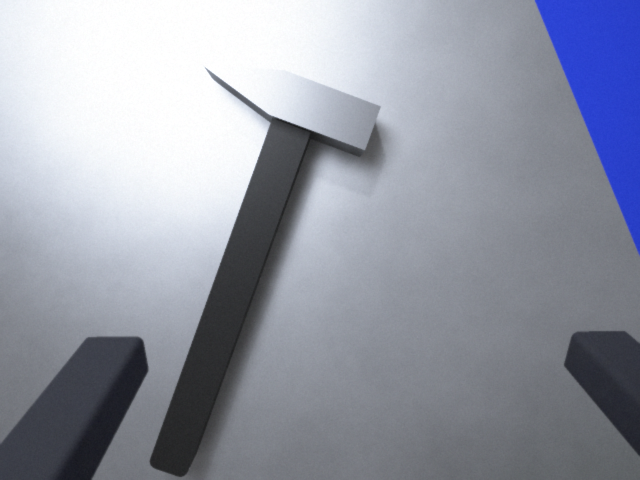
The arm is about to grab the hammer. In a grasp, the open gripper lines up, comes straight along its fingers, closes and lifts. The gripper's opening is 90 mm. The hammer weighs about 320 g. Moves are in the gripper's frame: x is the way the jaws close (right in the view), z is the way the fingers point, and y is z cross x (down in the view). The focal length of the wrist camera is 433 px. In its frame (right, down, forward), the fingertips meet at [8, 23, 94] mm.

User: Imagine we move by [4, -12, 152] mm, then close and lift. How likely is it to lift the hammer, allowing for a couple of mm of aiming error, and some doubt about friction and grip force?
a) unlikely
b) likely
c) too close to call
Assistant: c
